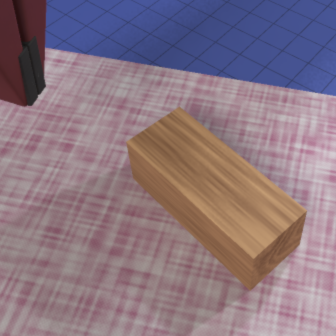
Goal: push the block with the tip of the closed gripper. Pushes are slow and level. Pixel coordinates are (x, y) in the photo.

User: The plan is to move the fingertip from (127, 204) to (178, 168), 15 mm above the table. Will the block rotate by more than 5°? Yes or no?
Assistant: Yes
